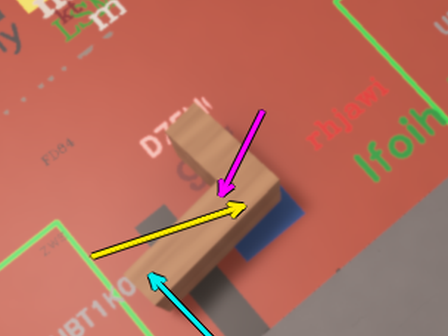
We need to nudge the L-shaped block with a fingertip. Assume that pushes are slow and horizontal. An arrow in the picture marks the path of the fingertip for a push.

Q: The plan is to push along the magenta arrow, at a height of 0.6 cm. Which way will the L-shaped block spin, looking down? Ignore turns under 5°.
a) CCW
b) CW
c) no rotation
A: c
